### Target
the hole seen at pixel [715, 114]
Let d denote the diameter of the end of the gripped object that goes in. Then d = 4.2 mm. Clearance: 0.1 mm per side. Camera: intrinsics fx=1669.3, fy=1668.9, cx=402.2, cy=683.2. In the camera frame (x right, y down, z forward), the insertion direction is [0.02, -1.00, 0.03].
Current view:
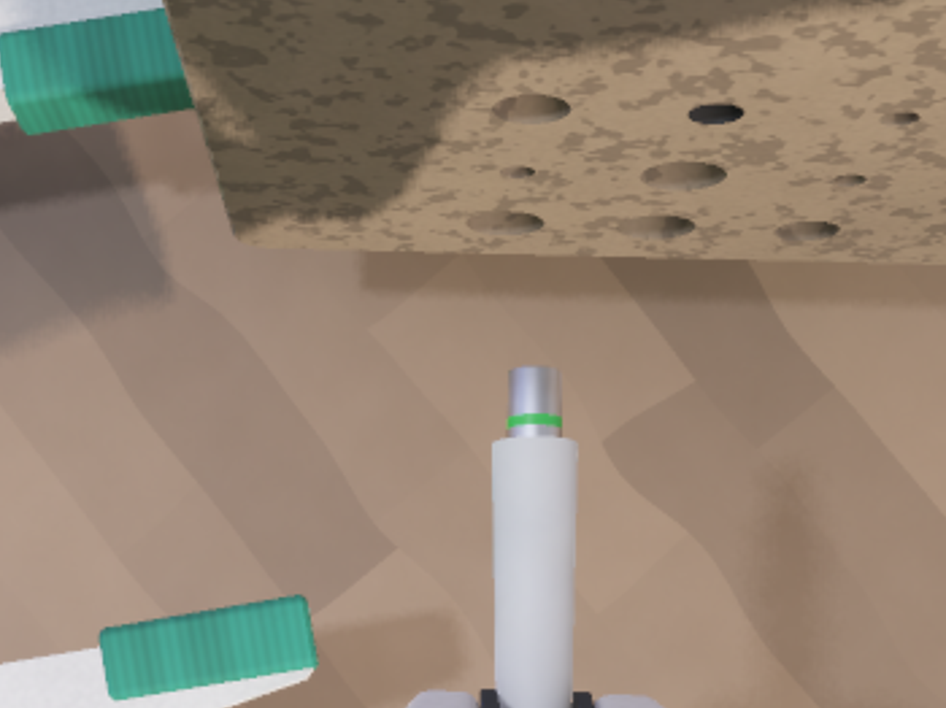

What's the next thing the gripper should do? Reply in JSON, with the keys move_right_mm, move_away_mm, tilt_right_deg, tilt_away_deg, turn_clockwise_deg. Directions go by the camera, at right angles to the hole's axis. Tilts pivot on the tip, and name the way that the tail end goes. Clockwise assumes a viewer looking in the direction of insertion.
{"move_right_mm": 13.5, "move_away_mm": 7.1, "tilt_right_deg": -1, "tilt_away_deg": 1, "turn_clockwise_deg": 0}
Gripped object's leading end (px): (535, 372)
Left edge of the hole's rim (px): (687, 114)
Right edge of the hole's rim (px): (744, 113)
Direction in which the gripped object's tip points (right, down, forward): [0.01, -1.00, 0.05]
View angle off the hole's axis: 69°
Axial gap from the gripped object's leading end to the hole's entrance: 22.1 mm
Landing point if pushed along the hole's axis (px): (540, 83)
